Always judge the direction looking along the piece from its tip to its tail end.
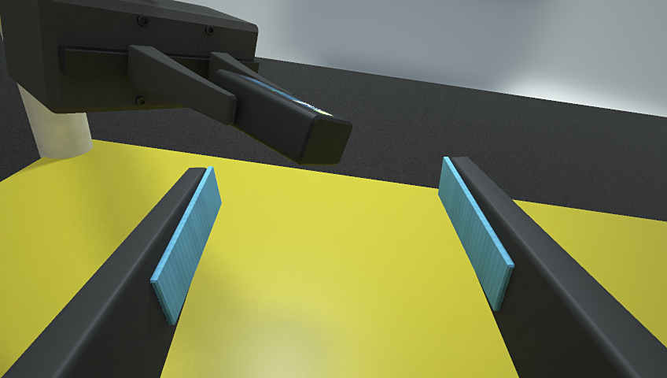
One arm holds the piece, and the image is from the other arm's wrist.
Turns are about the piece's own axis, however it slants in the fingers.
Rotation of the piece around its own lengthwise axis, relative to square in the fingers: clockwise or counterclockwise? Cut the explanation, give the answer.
clockwise

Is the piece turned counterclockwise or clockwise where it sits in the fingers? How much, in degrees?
11° clockwise
